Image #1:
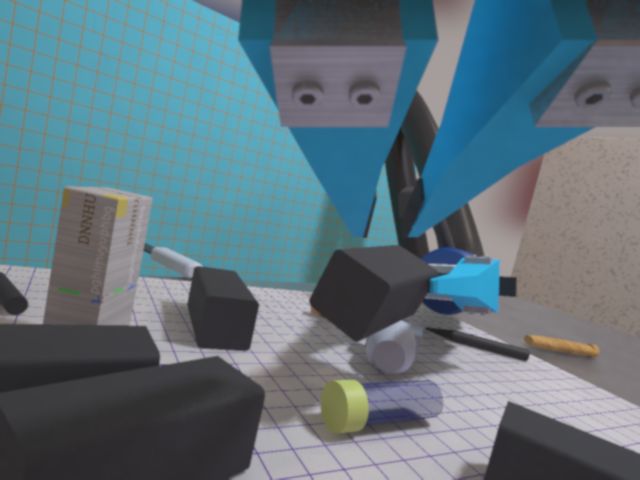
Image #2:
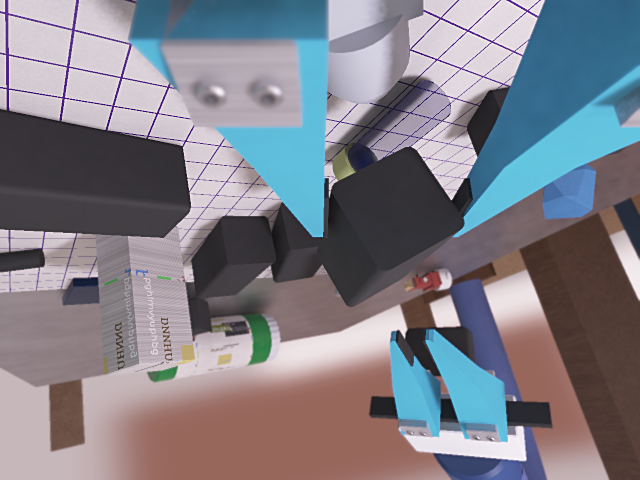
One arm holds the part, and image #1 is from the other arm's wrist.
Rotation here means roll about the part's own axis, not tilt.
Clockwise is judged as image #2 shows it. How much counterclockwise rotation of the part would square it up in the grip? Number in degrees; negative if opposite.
-30

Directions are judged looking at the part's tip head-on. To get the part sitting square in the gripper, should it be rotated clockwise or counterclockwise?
counterclockwise

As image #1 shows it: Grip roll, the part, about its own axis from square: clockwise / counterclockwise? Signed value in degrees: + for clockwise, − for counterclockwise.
30

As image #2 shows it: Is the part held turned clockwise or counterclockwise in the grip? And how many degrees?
30 degrees counterclockwise
